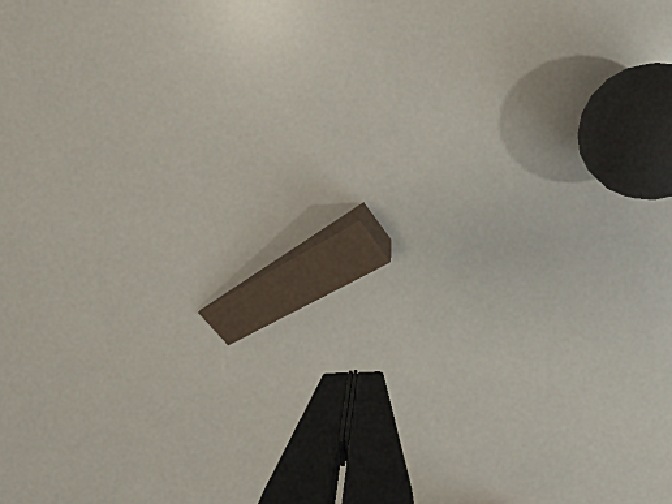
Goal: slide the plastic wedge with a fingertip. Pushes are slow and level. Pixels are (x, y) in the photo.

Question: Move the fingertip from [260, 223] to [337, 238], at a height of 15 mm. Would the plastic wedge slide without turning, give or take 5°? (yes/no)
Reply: no
